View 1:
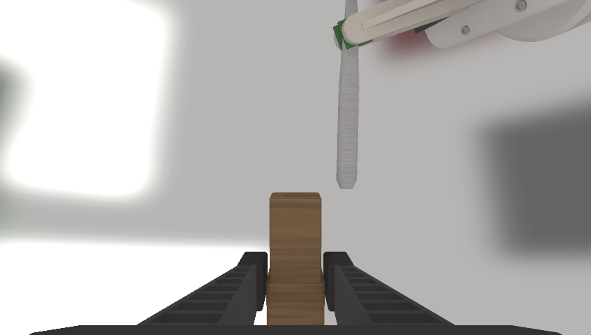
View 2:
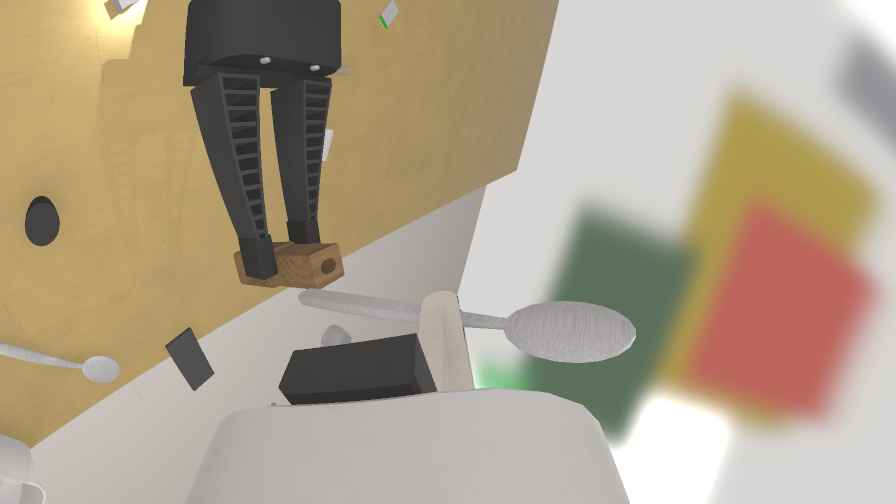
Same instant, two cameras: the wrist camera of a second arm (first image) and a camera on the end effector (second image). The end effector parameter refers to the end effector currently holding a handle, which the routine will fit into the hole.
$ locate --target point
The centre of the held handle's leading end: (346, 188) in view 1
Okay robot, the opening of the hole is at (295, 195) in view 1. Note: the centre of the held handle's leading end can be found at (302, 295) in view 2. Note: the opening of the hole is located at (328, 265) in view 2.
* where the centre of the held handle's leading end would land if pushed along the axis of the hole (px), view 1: (346, 193)
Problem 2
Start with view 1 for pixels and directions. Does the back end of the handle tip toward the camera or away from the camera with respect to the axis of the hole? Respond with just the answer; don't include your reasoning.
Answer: away
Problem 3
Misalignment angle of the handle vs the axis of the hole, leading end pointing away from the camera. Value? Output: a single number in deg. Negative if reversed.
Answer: -2
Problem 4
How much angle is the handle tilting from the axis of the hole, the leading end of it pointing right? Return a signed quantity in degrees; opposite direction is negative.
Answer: -1
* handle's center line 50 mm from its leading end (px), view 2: (394, 310)
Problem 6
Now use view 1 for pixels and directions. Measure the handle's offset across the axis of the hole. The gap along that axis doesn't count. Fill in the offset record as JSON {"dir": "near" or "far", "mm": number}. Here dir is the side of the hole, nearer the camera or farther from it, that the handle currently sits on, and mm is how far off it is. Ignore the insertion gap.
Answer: {"dir": "far", "mm": 7.8}
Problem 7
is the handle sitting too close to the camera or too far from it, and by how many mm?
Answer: too far from the camera, 7.8 mm
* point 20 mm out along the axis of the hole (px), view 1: (295, 150)
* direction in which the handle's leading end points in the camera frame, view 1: [-0.02, 1.00, 0.05]
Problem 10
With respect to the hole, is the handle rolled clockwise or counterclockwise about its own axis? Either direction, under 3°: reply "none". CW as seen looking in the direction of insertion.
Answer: counterclockwise
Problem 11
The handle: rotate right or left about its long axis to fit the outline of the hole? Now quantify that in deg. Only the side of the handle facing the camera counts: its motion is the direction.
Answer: left, 11°
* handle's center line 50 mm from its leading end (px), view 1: (349, 78)
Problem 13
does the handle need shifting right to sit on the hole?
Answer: no
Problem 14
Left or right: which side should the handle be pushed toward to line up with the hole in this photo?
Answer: left
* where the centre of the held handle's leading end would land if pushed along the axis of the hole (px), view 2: (299, 295)
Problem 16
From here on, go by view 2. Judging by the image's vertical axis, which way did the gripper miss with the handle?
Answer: Down
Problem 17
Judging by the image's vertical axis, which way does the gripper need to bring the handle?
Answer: Up
